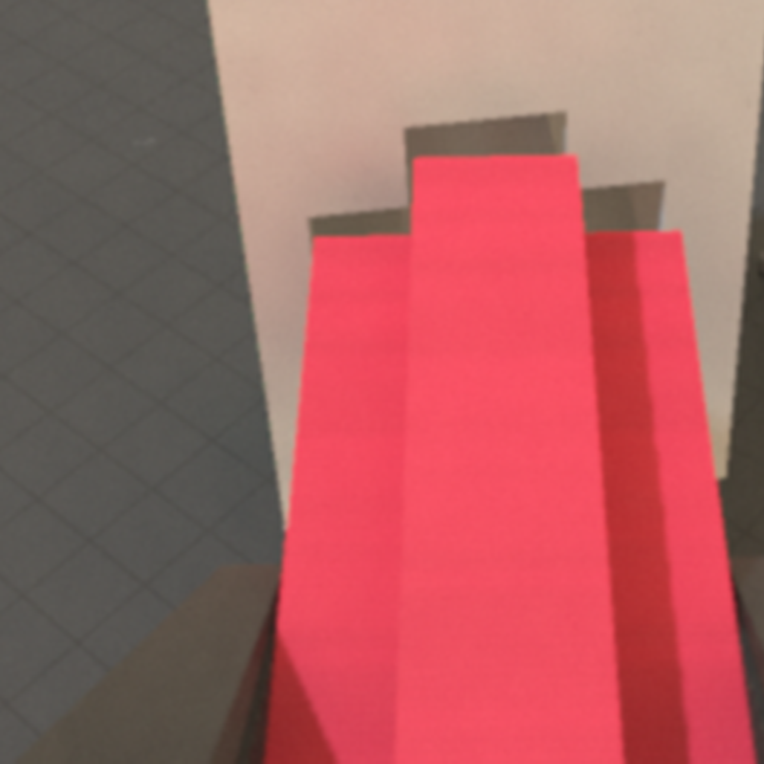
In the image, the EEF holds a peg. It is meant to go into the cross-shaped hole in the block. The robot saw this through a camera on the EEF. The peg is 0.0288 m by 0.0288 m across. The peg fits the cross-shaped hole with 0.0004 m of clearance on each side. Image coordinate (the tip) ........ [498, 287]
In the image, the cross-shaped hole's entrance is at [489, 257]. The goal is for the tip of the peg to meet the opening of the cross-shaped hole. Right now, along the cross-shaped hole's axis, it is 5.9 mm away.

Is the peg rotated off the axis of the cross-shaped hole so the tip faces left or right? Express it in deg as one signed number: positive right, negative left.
7
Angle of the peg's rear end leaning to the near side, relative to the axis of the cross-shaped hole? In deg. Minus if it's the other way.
-3
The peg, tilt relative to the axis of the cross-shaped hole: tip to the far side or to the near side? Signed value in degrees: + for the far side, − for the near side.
-3
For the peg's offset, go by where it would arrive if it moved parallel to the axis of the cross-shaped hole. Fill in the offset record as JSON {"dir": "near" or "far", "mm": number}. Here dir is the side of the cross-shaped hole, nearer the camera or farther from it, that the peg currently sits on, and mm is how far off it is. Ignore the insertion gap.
{"dir": "near", "mm": 2}
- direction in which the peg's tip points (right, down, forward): [0.00, -0.64, 0.77]
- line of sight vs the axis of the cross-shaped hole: 43°
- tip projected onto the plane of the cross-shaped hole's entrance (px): [489, 238]
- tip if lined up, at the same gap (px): [499, 306]
